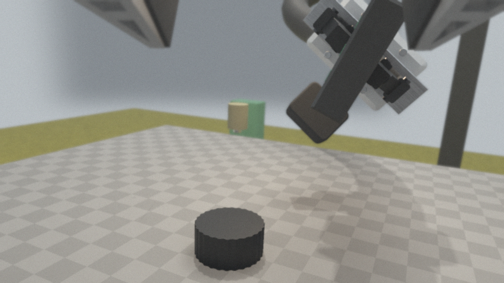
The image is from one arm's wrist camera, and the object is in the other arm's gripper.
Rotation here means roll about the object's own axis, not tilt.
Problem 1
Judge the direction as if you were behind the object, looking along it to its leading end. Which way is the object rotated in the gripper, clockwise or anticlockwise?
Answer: clockwise
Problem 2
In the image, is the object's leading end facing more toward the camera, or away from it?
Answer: toward
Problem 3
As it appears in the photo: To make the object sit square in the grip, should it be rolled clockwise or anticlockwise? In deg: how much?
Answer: clockwise, 15°
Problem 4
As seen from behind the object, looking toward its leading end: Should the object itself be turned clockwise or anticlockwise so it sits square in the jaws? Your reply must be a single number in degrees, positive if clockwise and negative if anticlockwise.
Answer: -15
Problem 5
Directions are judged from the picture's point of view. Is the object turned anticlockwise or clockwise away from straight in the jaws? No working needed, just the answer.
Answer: anticlockwise
